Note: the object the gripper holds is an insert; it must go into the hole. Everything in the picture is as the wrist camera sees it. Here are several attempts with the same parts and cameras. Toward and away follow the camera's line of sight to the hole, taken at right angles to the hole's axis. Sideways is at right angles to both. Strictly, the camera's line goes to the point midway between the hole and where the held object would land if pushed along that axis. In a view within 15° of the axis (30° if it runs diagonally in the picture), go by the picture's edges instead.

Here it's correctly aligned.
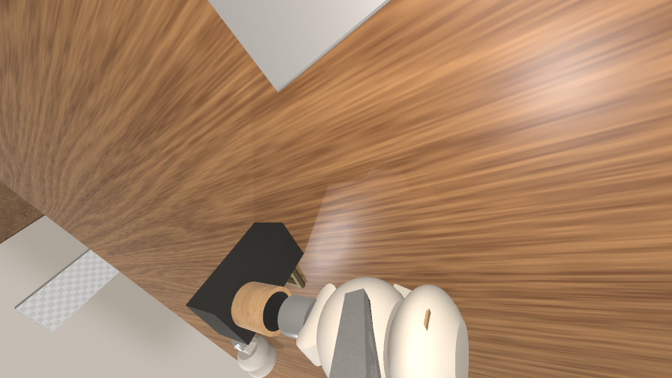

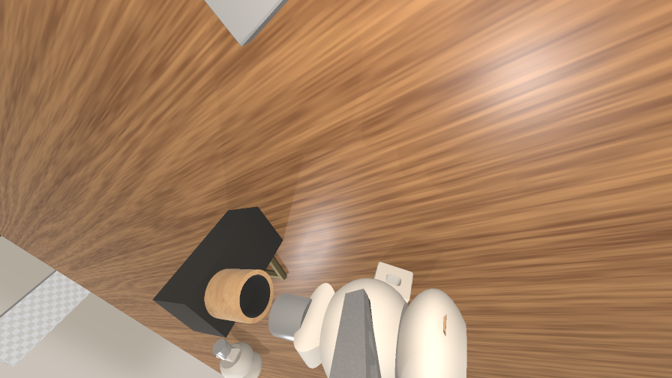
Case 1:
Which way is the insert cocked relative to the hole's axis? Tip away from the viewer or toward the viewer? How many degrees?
10° toward

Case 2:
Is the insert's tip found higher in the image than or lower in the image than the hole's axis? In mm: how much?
6 mm lower
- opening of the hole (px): [255, 295]
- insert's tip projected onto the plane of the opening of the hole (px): [264, 311]

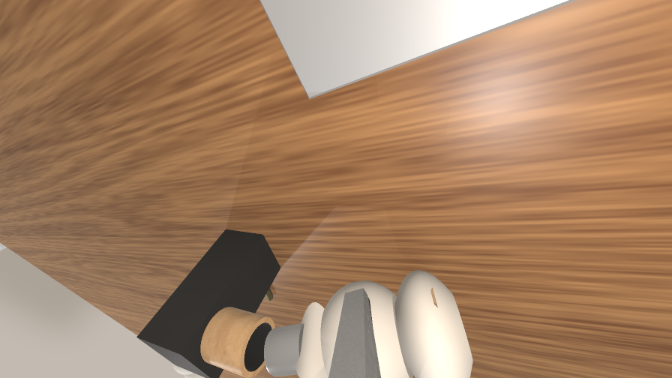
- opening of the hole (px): [259, 346]
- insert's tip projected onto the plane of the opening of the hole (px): [263, 347]

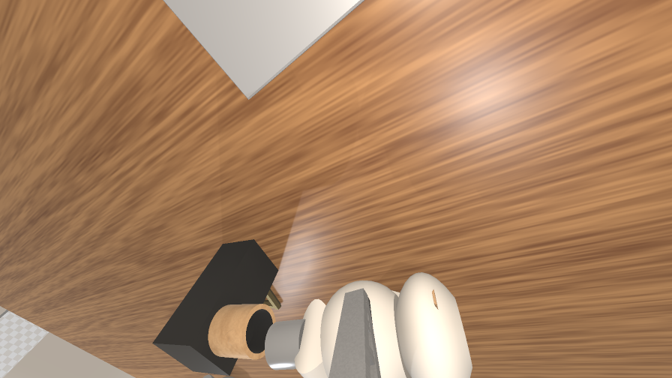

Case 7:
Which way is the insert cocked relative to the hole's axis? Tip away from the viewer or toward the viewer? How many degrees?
7° toward

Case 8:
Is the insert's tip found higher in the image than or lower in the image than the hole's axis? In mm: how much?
5 mm lower
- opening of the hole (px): [260, 330]
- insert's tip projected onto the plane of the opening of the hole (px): [253, 343]

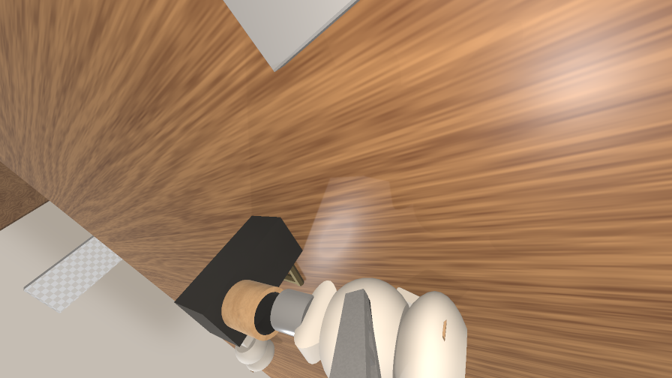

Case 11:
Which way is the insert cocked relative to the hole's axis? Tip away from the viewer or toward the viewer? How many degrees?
11° toward

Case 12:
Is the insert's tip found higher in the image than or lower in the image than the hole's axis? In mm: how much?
3 mm higher
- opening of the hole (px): [270, 313]
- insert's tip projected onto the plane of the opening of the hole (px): [275, 306]
